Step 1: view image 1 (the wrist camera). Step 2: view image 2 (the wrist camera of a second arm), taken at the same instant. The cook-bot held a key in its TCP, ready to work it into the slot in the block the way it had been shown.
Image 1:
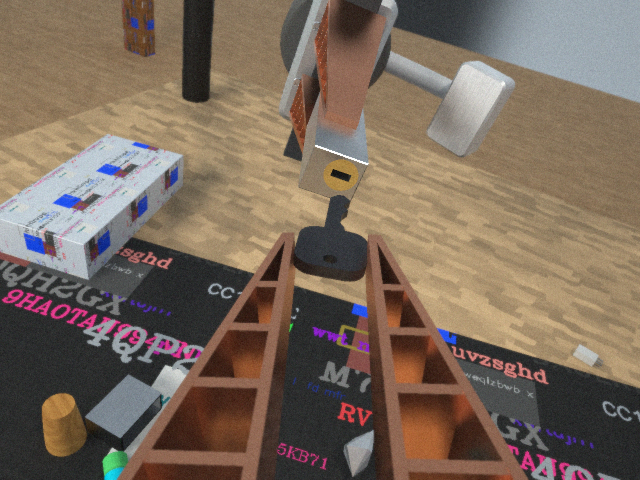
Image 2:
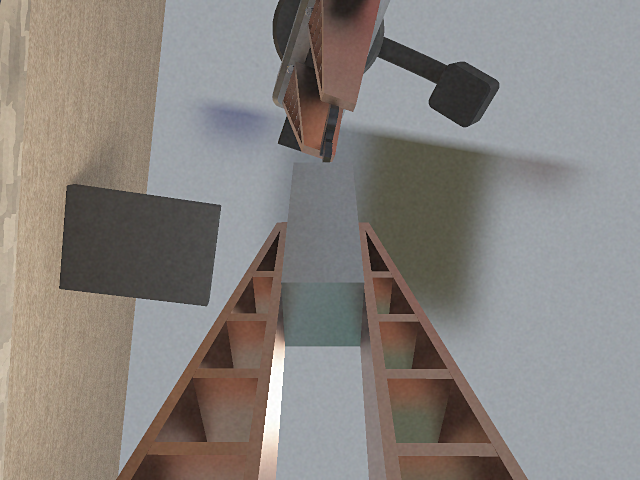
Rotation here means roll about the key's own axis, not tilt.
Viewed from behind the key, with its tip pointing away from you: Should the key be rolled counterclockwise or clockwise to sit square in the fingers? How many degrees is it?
8 degrees counterclockwise
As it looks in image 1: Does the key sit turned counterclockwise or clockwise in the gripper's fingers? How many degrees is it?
8 degrees clockwise
